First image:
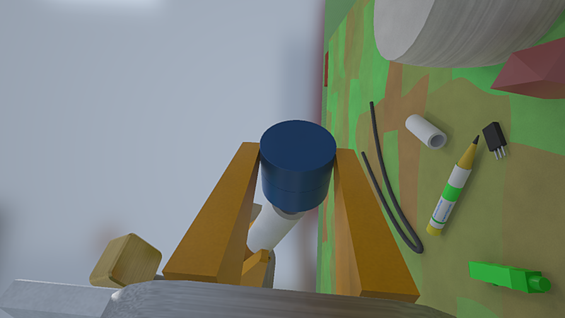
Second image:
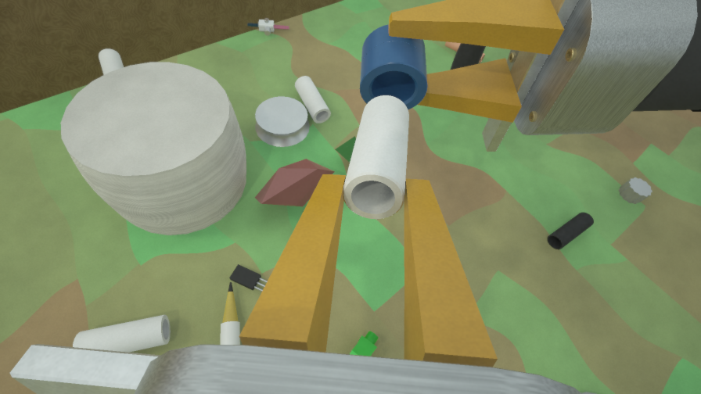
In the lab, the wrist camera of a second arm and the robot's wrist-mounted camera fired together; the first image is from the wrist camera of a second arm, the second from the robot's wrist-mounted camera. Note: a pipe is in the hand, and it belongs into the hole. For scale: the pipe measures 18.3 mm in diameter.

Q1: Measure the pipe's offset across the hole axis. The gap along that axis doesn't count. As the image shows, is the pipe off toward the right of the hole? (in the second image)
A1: No

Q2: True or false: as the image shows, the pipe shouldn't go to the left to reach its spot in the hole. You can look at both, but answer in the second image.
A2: True

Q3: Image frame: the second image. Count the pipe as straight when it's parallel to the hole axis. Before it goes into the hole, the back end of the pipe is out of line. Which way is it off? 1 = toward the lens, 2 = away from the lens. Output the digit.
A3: 1

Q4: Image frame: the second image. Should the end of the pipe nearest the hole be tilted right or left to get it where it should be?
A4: left

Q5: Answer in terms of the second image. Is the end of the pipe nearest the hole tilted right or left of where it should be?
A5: right

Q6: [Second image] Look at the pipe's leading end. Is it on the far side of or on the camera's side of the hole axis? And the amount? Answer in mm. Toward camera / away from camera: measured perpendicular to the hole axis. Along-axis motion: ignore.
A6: 2 mm to the camera's side

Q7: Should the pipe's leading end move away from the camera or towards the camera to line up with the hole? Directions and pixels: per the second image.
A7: Away
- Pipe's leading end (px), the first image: [289, 202]
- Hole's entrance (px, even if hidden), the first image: [295, 184]
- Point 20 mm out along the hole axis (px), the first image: [293, 211]
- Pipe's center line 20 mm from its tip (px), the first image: [275, 220]
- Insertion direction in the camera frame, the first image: [0.01, -0.71, -0.71]
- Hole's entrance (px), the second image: [393, 90]
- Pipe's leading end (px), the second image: [385, 117]
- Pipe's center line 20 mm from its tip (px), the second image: [381, 144]
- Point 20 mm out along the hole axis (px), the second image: [393, 126]
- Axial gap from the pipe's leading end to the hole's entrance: 17 mm
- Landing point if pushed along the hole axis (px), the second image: [386, 86]
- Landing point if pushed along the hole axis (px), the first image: [290, 179]
